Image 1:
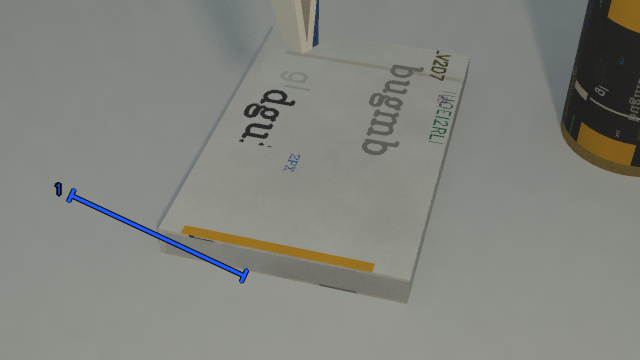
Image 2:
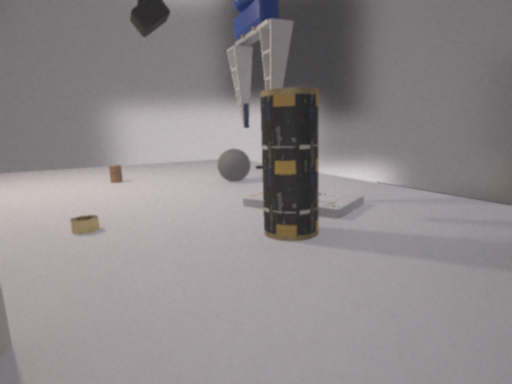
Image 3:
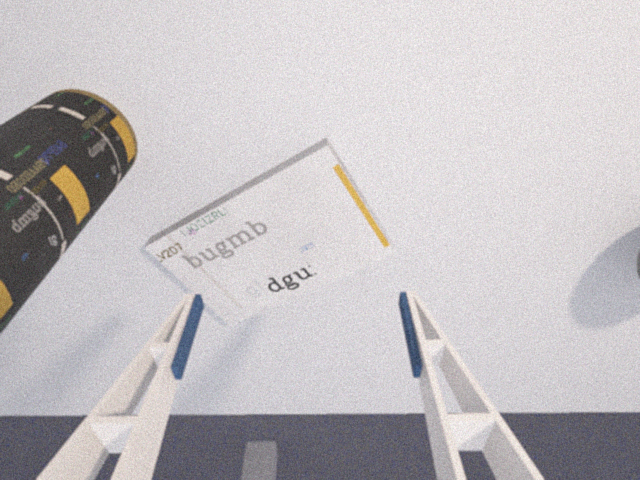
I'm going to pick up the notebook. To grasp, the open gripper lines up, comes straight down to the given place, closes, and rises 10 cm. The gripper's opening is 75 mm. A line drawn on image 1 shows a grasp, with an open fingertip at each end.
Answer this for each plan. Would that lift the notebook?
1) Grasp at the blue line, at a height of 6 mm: No
